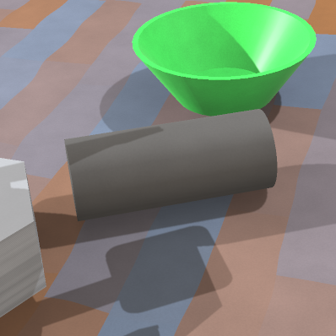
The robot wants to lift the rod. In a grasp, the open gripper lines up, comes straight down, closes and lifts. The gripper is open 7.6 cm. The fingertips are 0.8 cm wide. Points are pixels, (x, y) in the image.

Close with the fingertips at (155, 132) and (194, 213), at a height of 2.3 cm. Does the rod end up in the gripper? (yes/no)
yes
